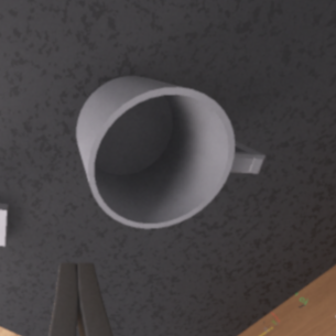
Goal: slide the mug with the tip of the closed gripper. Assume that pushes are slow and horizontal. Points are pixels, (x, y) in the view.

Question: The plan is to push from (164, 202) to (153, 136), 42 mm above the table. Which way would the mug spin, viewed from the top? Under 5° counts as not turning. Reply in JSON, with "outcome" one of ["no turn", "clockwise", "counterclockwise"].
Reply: {"outcome": "counterclockwise"}
